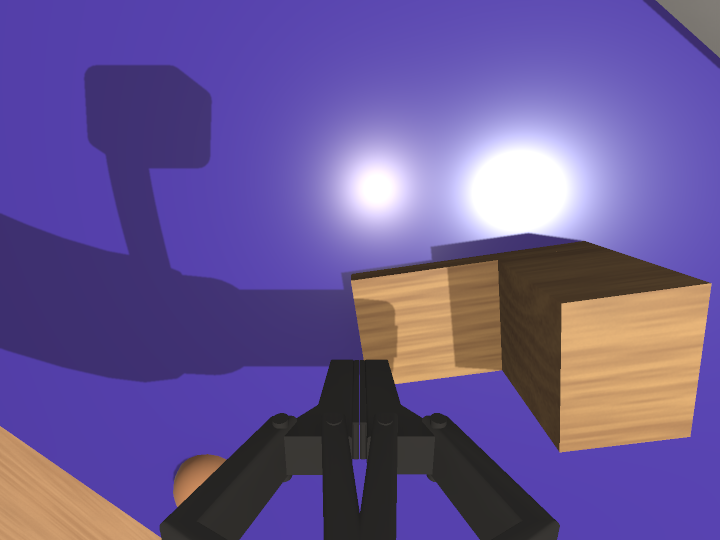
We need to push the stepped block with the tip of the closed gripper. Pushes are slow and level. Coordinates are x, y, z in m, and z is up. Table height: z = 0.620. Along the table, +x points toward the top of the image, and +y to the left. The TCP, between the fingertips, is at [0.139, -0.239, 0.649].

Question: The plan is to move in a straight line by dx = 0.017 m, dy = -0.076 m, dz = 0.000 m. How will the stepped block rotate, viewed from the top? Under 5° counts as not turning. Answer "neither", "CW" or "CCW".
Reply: neither

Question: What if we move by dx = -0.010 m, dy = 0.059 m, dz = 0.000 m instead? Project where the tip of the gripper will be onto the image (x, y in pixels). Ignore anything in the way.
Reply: [209, 396]

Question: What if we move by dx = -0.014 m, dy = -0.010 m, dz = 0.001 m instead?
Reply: [384, 406]

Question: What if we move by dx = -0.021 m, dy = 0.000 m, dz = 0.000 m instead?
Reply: [359, 419]

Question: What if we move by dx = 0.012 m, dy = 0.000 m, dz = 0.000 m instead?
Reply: [359, 347]

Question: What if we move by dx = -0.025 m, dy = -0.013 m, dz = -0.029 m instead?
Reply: [386, 385]
